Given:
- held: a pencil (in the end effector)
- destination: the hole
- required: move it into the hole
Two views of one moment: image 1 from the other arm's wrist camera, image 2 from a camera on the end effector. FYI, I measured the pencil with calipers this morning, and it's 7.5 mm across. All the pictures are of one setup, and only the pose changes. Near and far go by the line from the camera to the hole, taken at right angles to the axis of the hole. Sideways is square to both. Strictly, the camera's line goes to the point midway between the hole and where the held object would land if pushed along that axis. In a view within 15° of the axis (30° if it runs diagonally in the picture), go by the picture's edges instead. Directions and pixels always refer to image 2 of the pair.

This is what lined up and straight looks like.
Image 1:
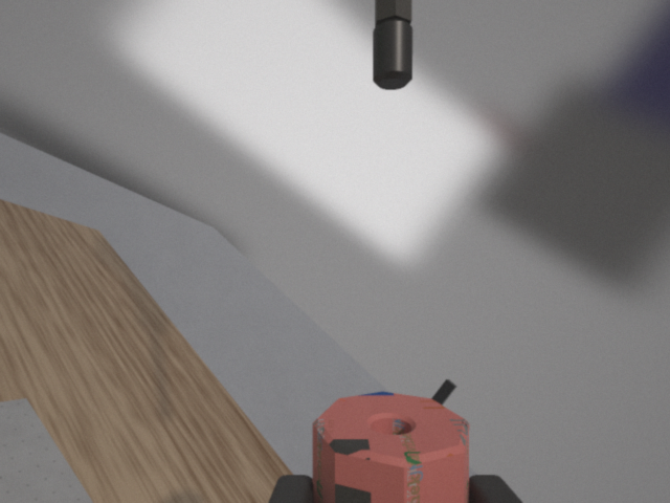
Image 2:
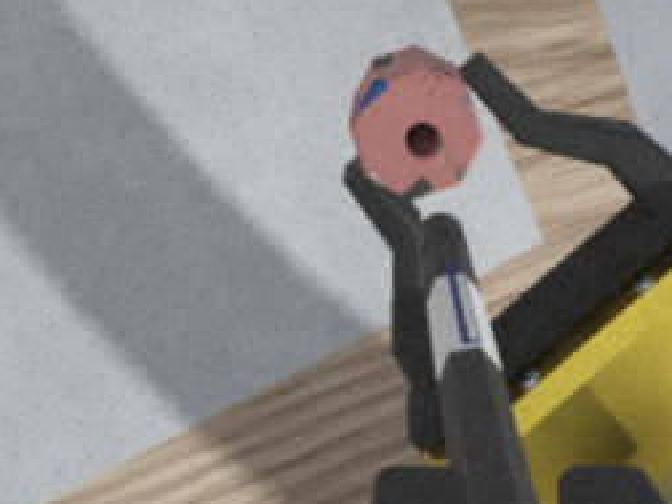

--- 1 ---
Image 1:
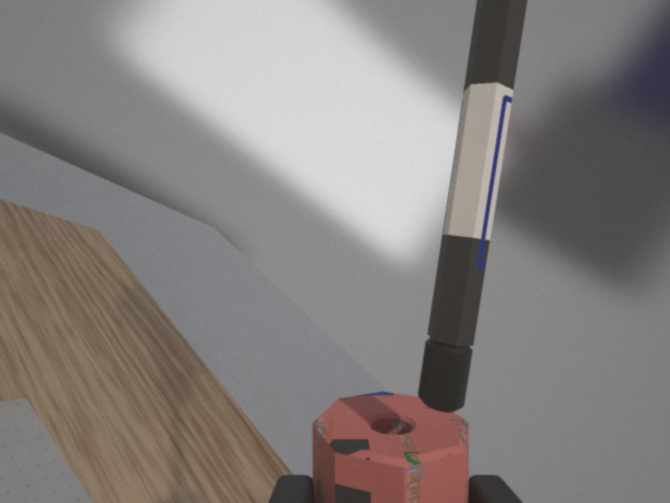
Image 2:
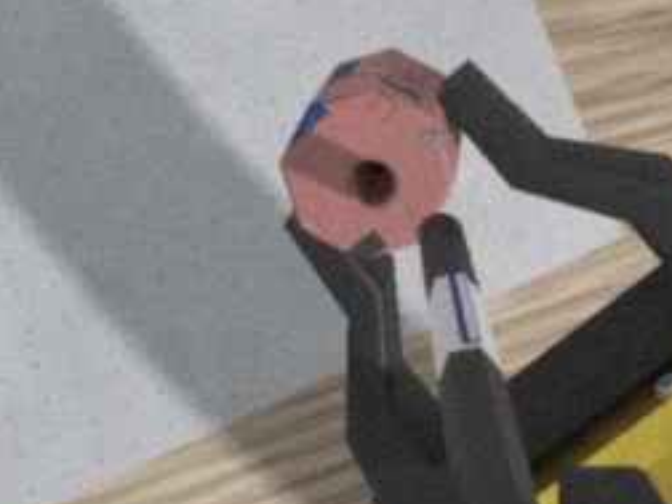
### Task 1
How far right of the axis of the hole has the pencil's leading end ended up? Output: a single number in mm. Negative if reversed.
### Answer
13

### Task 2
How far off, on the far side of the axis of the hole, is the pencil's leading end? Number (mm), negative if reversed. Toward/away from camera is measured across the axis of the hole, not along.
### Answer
2
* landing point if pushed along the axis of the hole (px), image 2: (443, 214)

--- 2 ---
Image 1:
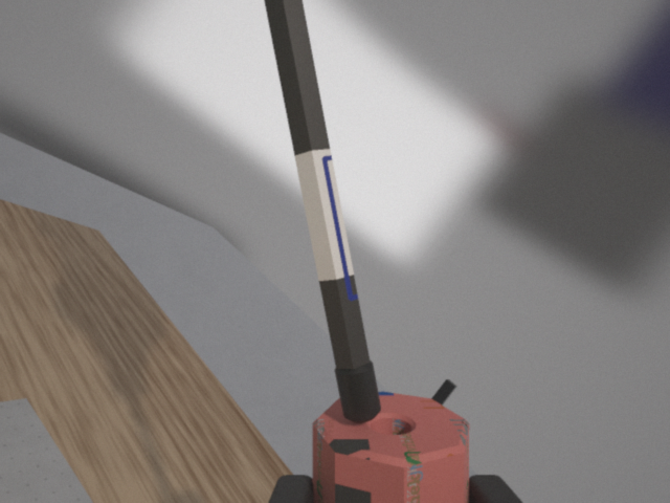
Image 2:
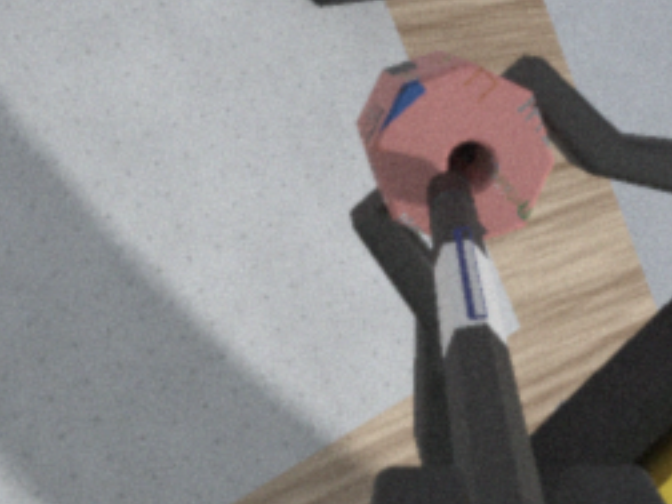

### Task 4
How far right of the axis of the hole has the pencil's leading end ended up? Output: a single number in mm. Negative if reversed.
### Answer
-4

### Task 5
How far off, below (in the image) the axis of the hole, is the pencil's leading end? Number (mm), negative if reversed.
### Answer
4
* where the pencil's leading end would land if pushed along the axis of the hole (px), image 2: (447, 189)

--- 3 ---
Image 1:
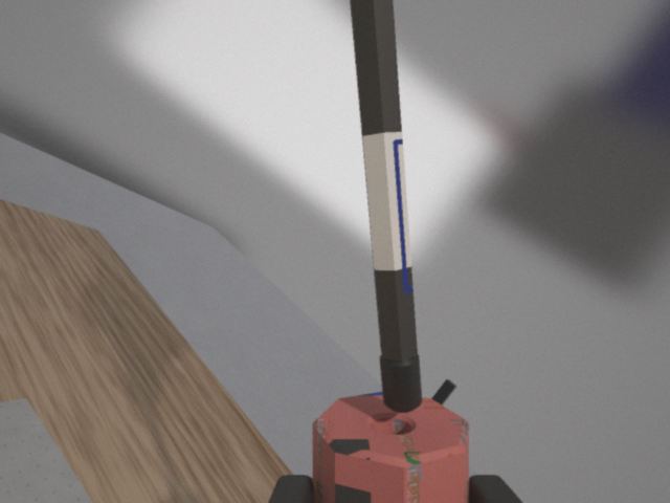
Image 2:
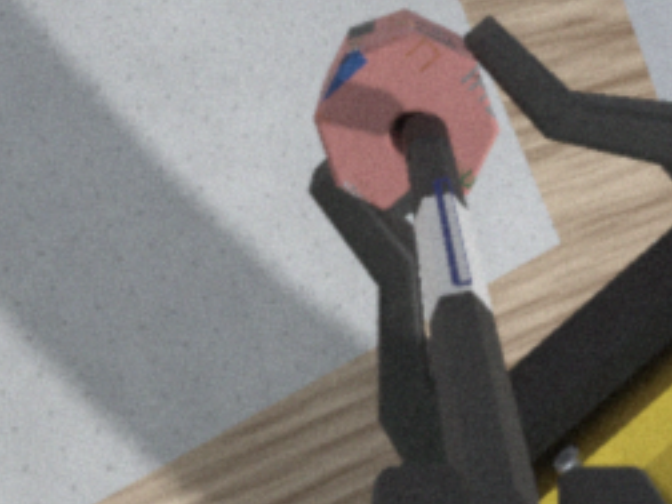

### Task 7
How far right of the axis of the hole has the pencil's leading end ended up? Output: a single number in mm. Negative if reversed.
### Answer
2

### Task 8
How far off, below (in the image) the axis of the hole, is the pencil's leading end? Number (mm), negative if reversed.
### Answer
-1
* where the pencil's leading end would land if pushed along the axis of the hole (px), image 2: (423, 126)

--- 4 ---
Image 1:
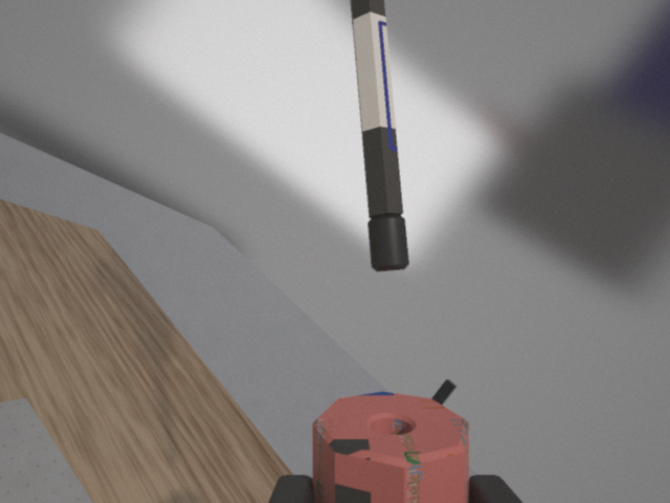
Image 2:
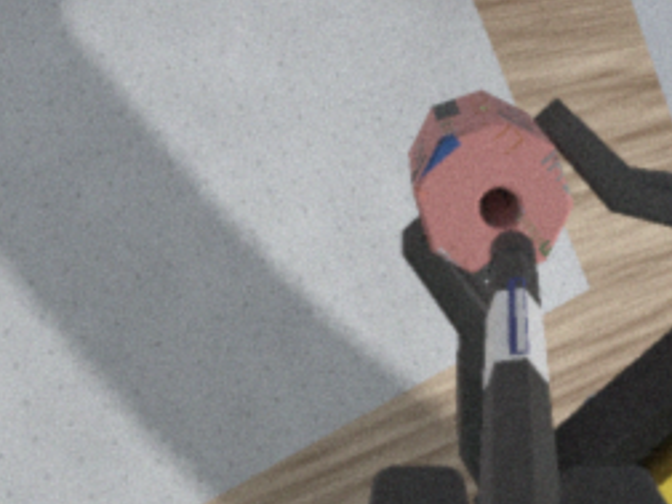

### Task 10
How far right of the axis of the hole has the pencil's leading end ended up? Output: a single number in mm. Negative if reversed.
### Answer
-1

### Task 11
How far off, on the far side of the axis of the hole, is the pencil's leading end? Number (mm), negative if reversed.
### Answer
-2
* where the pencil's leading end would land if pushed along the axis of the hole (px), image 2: (493, 201)

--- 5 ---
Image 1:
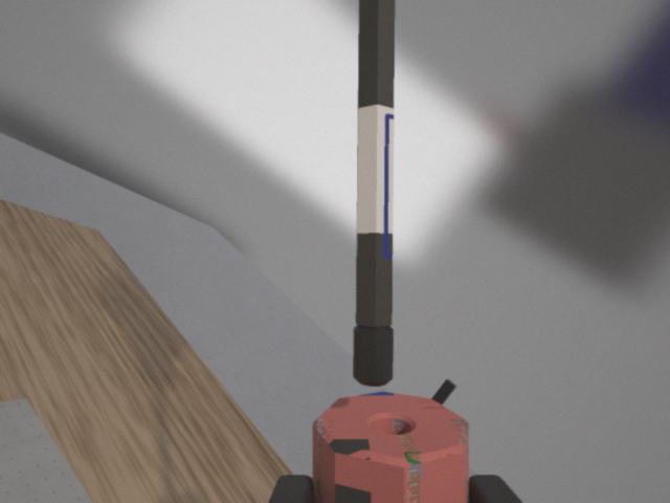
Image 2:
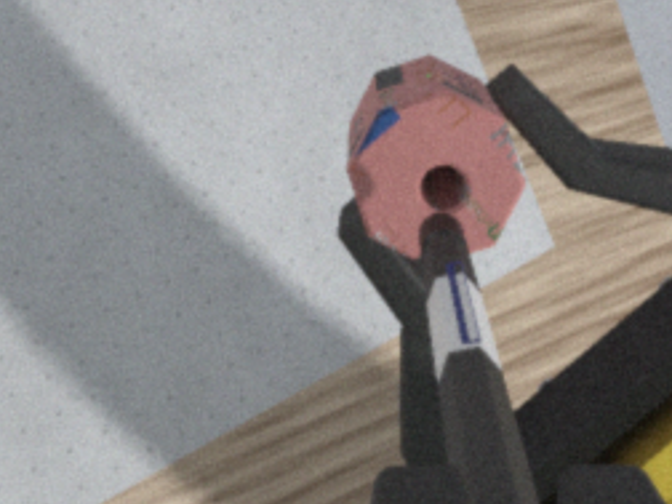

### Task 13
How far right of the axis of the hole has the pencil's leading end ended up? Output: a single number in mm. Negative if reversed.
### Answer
-2

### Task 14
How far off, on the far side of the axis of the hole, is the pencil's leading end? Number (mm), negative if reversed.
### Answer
4
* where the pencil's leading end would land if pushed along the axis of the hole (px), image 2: (436, 214)
